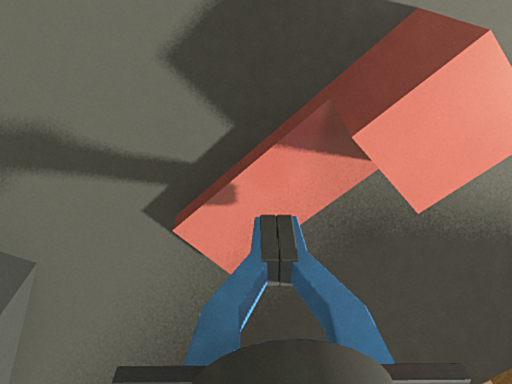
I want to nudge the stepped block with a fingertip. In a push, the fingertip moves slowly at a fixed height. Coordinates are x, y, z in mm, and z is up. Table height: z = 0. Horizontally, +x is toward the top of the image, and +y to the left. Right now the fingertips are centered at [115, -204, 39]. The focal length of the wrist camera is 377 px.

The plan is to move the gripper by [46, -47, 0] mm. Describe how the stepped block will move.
It slides along with almost no turn.
